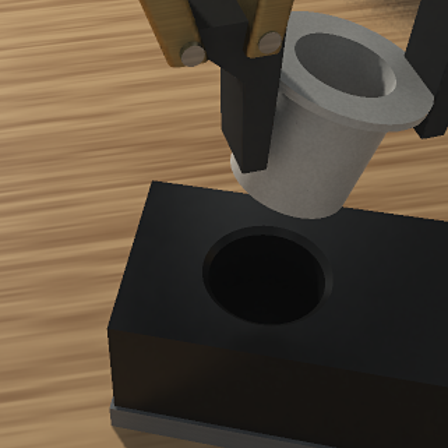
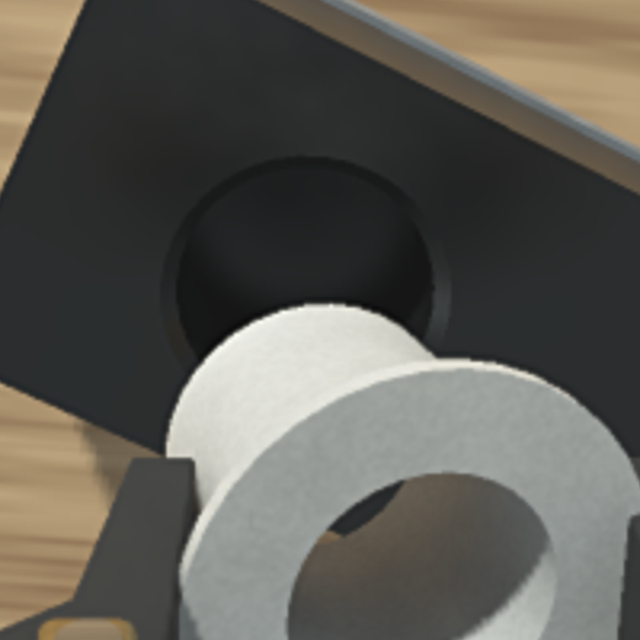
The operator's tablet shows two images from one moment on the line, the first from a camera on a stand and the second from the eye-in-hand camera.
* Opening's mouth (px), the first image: (267, 273)
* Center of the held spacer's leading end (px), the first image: (288, 175)
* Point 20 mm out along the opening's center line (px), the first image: (275, 227)
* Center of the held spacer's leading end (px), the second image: (311, 445)
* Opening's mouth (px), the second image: (305, 298)
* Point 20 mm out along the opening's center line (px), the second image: (308, 351)
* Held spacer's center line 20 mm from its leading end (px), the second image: (374, 533)
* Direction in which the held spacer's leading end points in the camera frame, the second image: [-0.27, -0.32, 0.91]
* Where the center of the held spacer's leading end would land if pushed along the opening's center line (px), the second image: (304, 315)
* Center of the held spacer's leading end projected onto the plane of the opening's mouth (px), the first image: (269, 279)
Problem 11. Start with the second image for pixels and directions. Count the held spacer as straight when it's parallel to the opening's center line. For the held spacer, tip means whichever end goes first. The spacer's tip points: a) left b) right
a
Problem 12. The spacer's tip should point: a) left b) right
b
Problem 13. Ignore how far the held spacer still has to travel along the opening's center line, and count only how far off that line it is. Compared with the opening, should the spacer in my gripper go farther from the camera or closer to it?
It should go closer to the camera.
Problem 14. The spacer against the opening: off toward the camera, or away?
away
